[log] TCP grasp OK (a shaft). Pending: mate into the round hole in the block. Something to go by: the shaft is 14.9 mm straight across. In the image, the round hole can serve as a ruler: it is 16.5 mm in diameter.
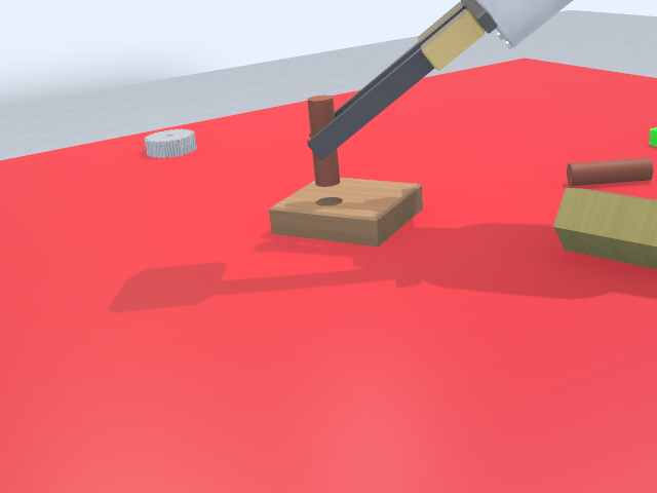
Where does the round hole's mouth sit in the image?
(329, 201)
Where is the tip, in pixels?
(327, 182)
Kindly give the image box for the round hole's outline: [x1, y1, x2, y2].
[315, 197, 342, 206]
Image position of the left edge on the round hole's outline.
(315, 202)
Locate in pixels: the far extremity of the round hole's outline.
(328, 197)
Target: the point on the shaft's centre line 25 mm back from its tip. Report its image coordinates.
(324, 142)
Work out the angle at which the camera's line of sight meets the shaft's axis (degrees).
73°
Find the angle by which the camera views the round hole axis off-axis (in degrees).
71°
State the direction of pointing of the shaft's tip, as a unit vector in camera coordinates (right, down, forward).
[0.08, 0.93, 0.37]
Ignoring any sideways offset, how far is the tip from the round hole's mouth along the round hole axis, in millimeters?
12.0 mm
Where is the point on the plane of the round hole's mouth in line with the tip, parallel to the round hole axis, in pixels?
(329, 201)
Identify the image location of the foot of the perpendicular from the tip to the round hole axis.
(327, 182)
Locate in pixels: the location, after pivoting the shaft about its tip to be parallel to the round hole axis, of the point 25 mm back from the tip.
(324, 142)
